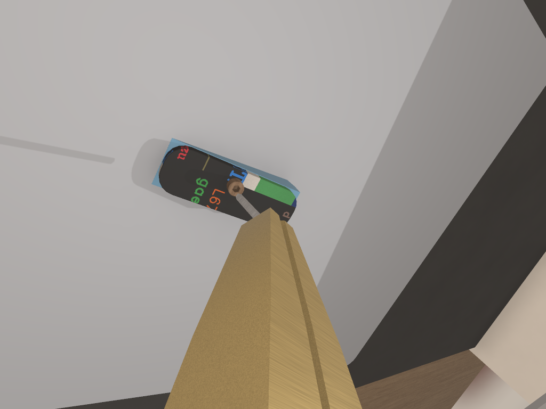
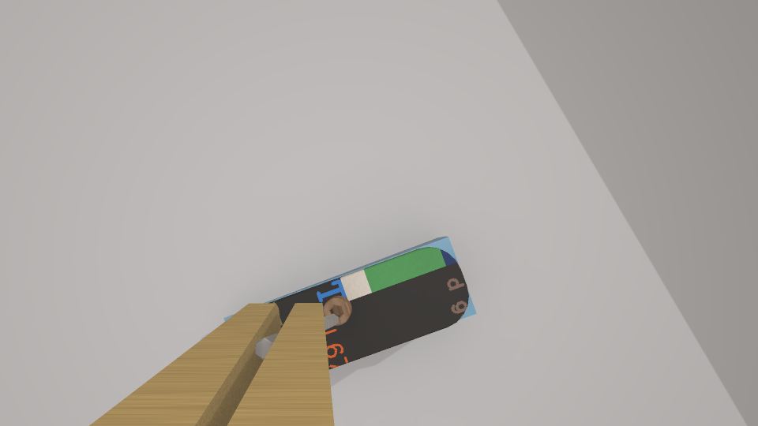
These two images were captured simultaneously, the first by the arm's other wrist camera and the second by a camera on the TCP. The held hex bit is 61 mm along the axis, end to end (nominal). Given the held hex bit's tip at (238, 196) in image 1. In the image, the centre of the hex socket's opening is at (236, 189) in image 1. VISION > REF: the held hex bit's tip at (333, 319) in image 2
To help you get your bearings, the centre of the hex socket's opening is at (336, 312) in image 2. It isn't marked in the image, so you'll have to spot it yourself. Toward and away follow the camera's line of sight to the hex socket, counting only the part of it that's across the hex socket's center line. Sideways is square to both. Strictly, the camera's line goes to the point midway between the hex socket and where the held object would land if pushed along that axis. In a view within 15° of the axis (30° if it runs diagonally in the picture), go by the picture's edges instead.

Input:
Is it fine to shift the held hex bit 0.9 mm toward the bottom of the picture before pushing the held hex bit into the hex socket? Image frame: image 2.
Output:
No. That move goes the wrong way. Tilt the held hex bit's back end 2.7° right and 7.0° toward the bottom of the picture, pivoting on its leading end. Roll it 19.3° counterclockwise, as seen from its back end. Move the held hex bit 0.9 mm toward the top of the picture. Then push it straight in.
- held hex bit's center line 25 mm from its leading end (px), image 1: (253, 212)
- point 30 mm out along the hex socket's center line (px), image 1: (249, 213)
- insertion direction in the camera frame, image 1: [-0.30, -0.43, 0.85]
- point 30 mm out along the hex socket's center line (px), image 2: (319, 334)
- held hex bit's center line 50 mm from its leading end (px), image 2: (283, 340)
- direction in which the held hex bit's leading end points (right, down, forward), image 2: [0.08, 0.15, 0.98]
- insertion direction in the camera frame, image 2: [0.04, 0.03, 1.00]
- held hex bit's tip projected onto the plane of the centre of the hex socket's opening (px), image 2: (337, 314)
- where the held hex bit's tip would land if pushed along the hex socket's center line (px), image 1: (235, 190)
